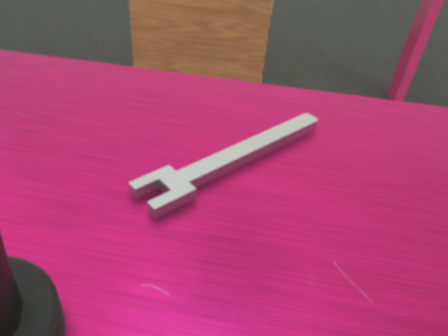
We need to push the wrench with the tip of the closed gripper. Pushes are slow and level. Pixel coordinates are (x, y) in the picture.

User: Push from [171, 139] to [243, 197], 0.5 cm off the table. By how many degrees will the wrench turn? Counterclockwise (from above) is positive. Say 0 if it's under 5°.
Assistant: 30

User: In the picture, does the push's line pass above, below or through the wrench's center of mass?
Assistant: Below it
